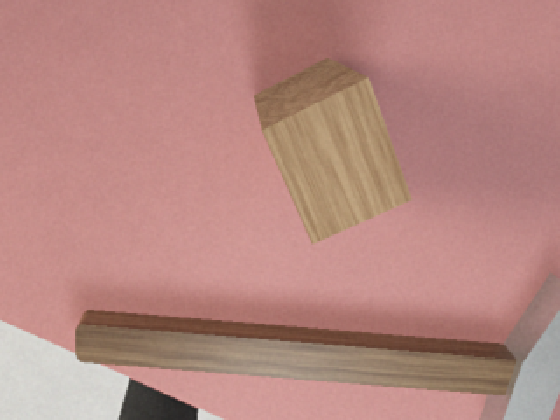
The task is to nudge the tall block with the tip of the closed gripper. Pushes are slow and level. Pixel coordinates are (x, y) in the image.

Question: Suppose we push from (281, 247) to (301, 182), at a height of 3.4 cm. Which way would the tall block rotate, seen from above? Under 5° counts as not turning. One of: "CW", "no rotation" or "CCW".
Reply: no rotation
